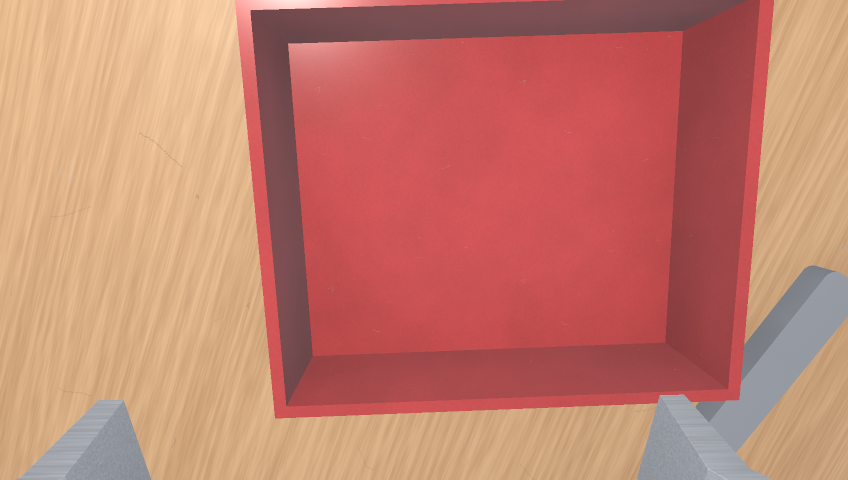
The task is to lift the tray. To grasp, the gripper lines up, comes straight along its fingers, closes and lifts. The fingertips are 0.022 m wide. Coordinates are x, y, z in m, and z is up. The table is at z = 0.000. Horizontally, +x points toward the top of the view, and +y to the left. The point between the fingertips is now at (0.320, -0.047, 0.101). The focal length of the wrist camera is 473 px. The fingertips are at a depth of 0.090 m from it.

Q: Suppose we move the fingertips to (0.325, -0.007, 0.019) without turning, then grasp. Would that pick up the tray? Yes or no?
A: Yes
